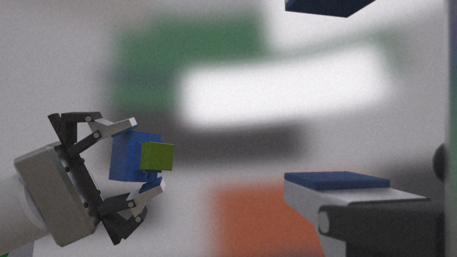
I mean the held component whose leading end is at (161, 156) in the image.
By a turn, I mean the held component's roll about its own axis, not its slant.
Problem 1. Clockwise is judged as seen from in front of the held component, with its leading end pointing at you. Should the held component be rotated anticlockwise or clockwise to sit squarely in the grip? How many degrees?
Anticlockwise, 31.0°

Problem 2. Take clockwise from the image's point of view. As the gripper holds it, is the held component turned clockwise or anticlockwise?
Clockwise

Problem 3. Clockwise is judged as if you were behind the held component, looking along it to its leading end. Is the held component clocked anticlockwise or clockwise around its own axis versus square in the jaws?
Anticlockwise
